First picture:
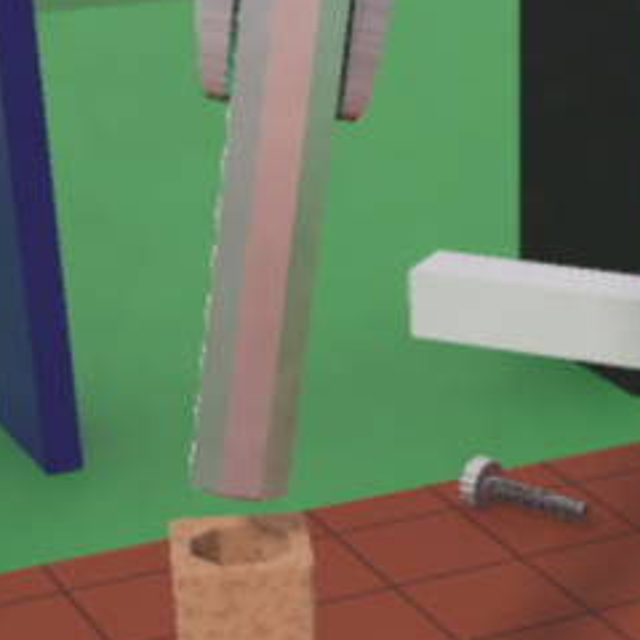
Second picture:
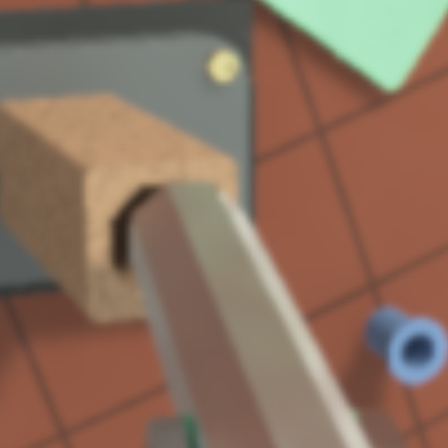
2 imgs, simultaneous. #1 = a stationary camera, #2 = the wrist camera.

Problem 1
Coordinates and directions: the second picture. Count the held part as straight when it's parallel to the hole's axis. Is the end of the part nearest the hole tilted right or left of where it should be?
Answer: right

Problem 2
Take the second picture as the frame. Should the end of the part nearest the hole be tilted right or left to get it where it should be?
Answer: left

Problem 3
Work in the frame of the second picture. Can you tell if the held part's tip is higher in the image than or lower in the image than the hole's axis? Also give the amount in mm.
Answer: 3.3 mm higher

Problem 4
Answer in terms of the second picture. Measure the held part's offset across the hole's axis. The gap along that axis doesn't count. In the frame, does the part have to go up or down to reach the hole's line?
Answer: It has to go down in the frame.

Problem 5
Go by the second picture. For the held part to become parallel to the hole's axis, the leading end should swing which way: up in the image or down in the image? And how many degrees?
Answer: 6 degrees down

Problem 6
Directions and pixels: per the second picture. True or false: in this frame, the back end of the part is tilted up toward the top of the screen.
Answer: False
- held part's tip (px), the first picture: (238, 485)
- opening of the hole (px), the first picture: (240, 543)
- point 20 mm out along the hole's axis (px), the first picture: (232, 430)
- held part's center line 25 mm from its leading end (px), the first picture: (255, 335)
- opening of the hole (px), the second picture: (163, 239)
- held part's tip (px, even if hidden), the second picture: (186, 235)
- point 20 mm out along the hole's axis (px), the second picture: (208, 273)
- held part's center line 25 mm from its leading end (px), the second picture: (214, 301)
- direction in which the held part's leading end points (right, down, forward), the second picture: [0.00, -0.21, 0.98]
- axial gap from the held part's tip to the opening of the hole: 11.7 mm
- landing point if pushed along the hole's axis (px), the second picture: (161, 217)
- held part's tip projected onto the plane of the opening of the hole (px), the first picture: (242, 551)

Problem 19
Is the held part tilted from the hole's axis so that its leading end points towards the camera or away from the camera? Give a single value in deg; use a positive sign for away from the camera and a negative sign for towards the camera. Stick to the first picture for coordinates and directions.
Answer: -6

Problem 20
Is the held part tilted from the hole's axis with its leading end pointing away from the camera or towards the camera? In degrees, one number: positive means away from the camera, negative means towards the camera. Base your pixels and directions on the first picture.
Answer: -6
